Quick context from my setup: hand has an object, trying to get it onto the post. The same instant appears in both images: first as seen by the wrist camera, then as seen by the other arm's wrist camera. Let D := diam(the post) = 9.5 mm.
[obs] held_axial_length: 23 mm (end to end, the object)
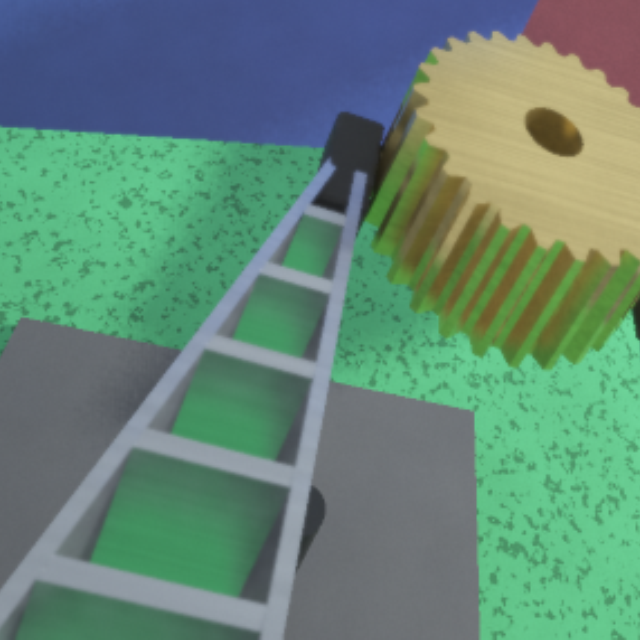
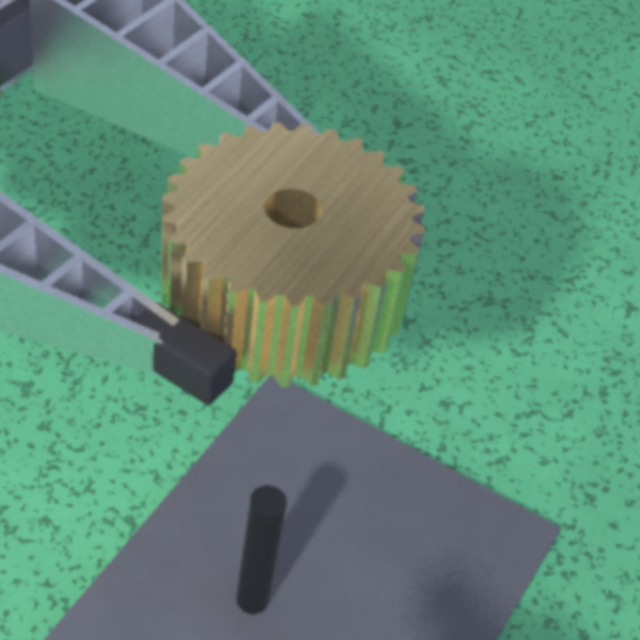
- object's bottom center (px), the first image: (498, 228)
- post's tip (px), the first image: (303, 509)
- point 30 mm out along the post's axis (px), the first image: (349, 417)
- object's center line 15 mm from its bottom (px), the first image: (533, 166)
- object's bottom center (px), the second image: (282, 290)
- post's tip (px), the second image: (268, 500)
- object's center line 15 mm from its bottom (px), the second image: (289, 238)
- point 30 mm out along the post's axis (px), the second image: (280, 429)
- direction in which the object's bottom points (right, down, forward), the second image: [-0.01, 0.65, 0.76]
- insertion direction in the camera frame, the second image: [-0.03, 0.66, 0.75]
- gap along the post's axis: 0.085 m
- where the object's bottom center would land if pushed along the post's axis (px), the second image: (248, 523)
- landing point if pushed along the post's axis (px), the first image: (344, 518)

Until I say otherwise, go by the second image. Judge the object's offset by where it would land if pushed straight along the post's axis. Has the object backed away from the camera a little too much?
No

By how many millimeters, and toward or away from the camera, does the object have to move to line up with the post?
8 mm away from the camera.

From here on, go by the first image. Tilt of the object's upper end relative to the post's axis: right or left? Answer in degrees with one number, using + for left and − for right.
-1.4
